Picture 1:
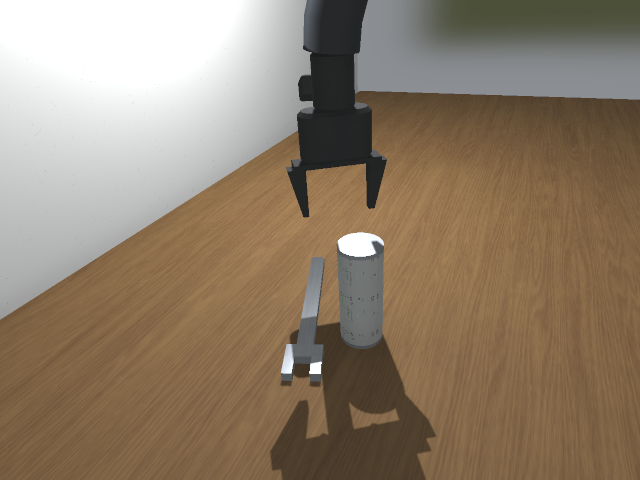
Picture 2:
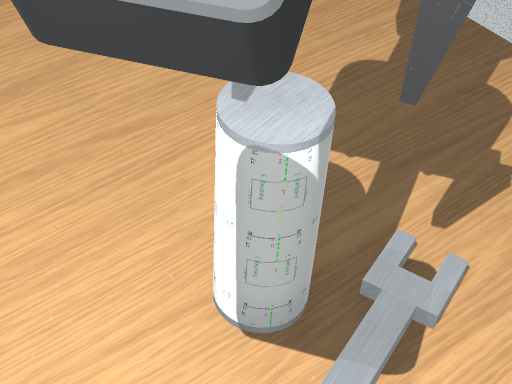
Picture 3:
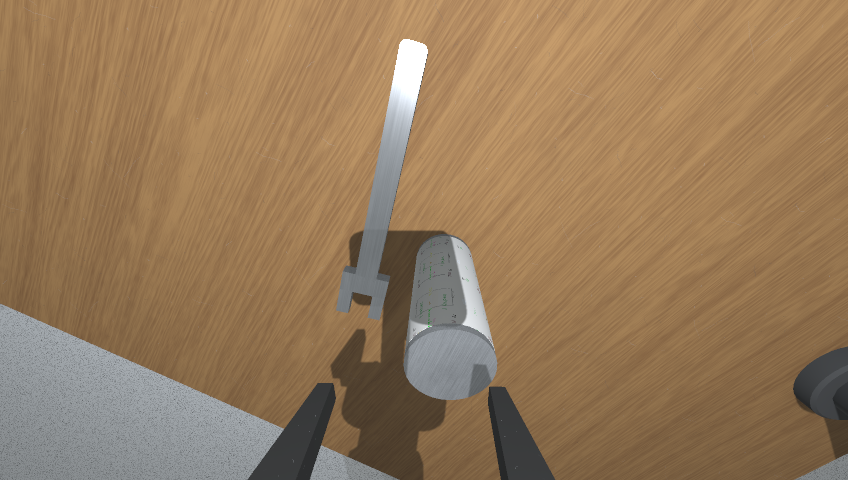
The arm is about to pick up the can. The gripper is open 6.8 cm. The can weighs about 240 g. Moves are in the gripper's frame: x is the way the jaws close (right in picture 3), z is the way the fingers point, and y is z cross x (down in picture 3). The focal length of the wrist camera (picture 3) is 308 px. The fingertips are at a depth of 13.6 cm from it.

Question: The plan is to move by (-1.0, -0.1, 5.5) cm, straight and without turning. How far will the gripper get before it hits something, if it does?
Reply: About 3.5 cm
